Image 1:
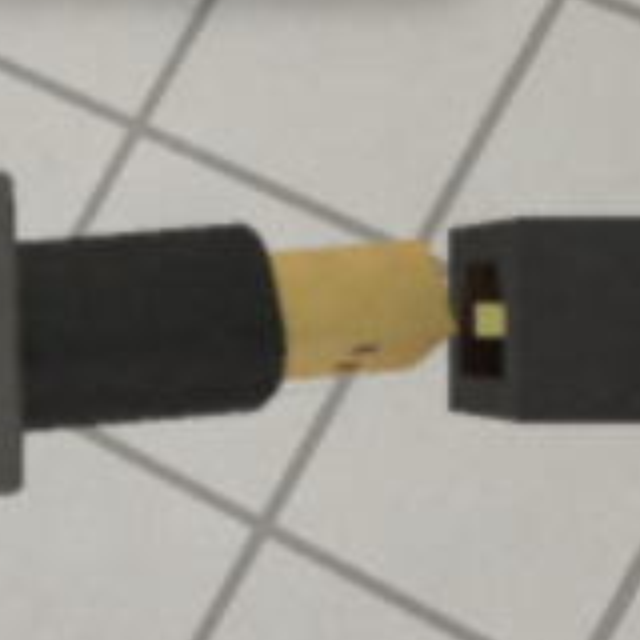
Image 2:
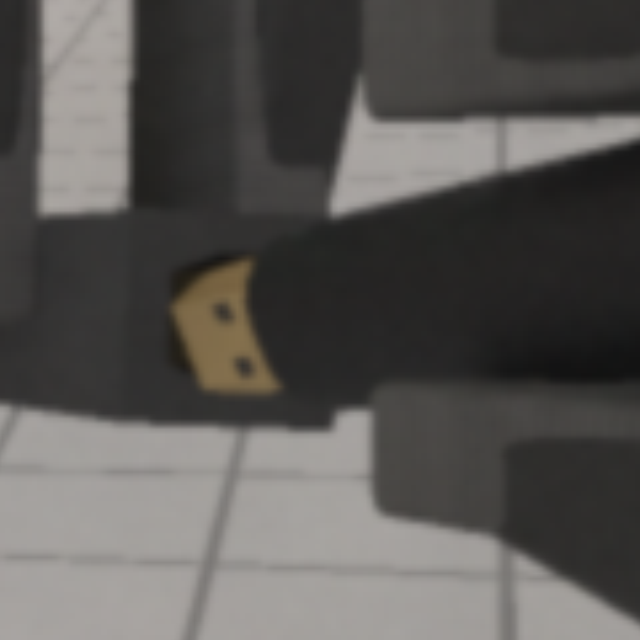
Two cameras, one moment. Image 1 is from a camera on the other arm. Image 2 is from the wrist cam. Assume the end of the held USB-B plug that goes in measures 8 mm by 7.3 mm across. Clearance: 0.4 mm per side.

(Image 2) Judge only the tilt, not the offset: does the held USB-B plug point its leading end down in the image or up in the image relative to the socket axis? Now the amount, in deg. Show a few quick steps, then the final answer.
Leading end at (237, 330)
30 mm back along its center line: (560, 272)
If it were straight, that would be at (509, 344)
The difference has a component of 74.2 px up in the image
At about 19.71 px/mm, that's 74.2 / 19.71 = 3.8 mm
Its back end leans asin(3.8 / 30) = 7° that way, so its leading end points down in the image
Answer: down, 7 deg
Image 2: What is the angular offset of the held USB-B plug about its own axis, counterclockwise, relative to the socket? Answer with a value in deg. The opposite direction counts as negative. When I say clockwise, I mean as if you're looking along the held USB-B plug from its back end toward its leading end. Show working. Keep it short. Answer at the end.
Across its leading end, its midline runs from (214, 271) to (261, 389)
Matched to the socket, that would run from (235, 268) to (239, 393)
So it's rolled about 21° counterclockwise
Answer: 21
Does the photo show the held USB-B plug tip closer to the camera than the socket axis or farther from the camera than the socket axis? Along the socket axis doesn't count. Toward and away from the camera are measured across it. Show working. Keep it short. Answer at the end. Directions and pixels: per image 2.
Image 2: leading end at (237, 330), socket at (231, 320)
Image 1: leading end at (423, 302), socket at (480, 319)
Let g be the gap along the axis, d the offset away from image 2's camera, and s the offset downward in image 2
s ≈ 0.7 mm
In image 2 it looks 0.3 mm out along the axis: 0.41 g + 0.91 d = 0.3
In image 1 it looks 3.7 mm out along the axis: 0.95 g + 0.32 s = 3.7
Solving: g = 3.7 mm, d = -1.3 mm
Answer: closer
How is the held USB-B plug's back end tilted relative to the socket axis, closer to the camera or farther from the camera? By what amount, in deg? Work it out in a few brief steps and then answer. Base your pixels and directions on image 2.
Leading end at (237, 330)
30 mm back along its center line: (560, 272)
If it were straight, that would be at (509, 344)
The difference has a component of 52.0 px farther from the camera
At about 20.42 px/mm, that's 52.0 / 20.42 = 2.5 mm
Its back end leans asin(2.5 / 30) = 5° that way, so its leading end points closer to the camera
Answer: farther, 5 deg
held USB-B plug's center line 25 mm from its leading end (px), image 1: (71, 333)
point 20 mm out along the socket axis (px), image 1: (188, 319)
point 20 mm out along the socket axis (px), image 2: (393, 326)
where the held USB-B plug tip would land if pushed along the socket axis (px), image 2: (211, 329)
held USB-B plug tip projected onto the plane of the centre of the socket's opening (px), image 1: (477, 302)
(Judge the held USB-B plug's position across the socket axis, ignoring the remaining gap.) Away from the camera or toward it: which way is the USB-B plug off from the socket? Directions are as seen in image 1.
away
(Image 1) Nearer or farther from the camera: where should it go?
nearer
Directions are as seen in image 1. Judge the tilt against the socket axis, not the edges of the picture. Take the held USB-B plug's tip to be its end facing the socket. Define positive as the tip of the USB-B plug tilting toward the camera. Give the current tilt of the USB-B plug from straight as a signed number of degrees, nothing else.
-7
